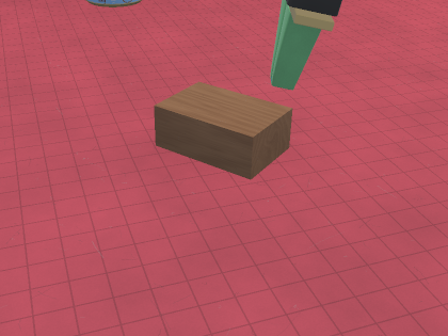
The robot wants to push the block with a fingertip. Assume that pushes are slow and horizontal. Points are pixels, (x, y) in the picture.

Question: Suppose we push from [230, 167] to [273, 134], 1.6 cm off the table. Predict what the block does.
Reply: It slides, and turns counterclockwise by about 45° (seen from above).
